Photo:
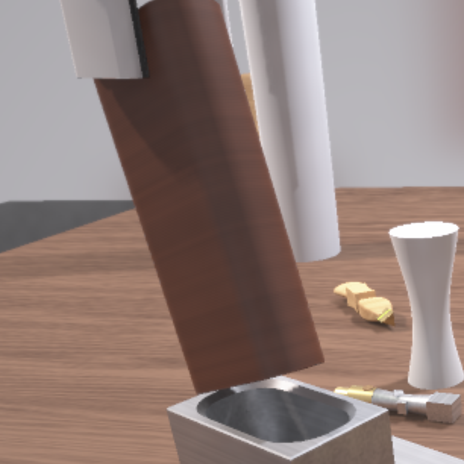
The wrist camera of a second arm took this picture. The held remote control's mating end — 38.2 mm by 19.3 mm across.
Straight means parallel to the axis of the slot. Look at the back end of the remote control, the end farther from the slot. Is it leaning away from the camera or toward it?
Away
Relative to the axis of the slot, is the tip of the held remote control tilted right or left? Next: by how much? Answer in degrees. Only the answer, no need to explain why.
right, 6°
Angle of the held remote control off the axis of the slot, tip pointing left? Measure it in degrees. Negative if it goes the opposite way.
-6
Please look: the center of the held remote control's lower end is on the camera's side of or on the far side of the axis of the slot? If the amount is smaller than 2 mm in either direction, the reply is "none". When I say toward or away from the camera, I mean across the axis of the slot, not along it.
far side
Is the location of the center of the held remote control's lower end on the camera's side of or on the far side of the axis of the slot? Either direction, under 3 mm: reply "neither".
far side
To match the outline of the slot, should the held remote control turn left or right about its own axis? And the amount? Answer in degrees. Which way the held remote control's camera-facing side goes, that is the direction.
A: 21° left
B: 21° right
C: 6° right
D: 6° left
D
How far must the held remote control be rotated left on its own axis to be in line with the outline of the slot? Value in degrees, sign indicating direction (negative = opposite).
6
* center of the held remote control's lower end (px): (259, 378)
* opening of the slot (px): (274, 408)
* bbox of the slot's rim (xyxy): [204, 382, 348, 439]
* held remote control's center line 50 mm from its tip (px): (197, 178)
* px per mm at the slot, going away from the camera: 1.6
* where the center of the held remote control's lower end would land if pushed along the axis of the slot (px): (264, 404)
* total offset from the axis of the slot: 4.3 mm
